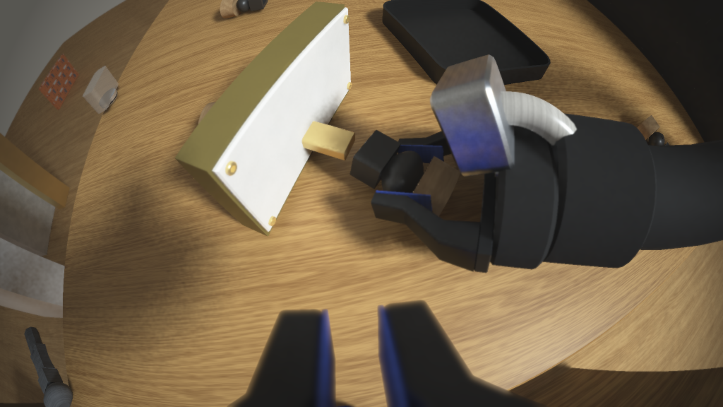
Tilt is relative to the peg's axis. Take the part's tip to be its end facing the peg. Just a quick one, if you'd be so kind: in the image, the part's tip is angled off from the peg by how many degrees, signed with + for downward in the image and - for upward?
-11.7°
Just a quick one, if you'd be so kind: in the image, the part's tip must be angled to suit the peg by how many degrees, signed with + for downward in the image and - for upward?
+11.7°
